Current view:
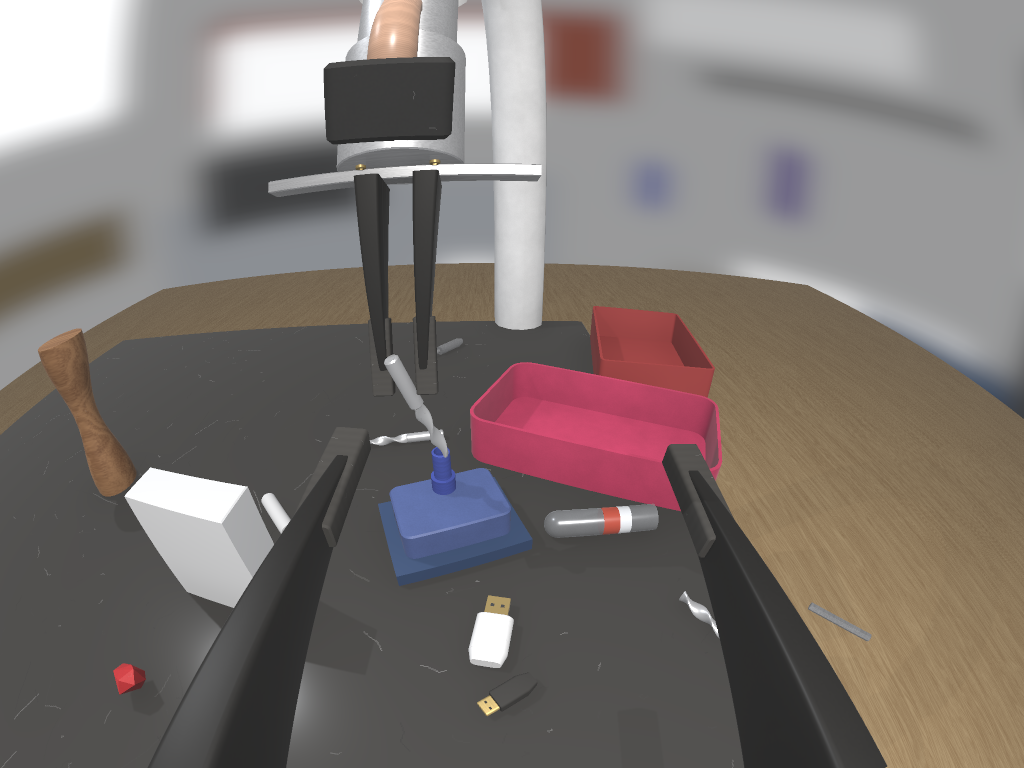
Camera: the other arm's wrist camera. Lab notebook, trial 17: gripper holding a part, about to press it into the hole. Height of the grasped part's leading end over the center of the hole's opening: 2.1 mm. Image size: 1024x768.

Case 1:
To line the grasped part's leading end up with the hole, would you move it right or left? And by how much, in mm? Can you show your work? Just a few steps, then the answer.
Leading end at (445, 452), hole at (440, 451)
Gap along the axis ≈ 2.1 mm
Pushed straight in, it lands at (445, 455)
Its miss has a component of 4.8 px right
Scale that way ≈ 1.79 px/mm
Offset = 4.8 / 1.79 = 2.7 mm
Final answer: Left, 2.7 mm

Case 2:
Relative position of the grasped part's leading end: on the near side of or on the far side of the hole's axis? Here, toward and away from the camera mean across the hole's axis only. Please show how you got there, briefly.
Leading end at (445, 452), hole at (440, 451)
Gap along the axis ≈ 2.1 mm
Pushed straight in, it lands at (445, 455)
Its miss has a component of 5.0 px to the near side
Scale that way ≈ 1.08 px/mm
Offset = 5.0 / 1.08 = 4.6 mm
Final answer: Near side

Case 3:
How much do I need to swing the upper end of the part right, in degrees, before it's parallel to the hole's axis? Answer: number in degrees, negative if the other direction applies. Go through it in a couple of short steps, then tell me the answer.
Leading end at (445, 452)
50 mm back along its center line: (405, 385)
If it were straight, that would be at (439, 370)
The difference has a component of 34.5 px left
At about 2.05 px/mm, that's 34.5 / 2.05 = 16.8 mm
Its upper end leans asin(16.8 / 50) = 20° that way, so its leading end points right
Final answer: 20

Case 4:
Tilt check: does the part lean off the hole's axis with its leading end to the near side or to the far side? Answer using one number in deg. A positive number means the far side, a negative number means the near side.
8
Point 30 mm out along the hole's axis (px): (436, 405)
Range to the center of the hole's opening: 23.9 cm
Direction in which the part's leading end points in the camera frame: [0.29, 0.74, 0.60]
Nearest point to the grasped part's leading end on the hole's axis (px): (440, 448)
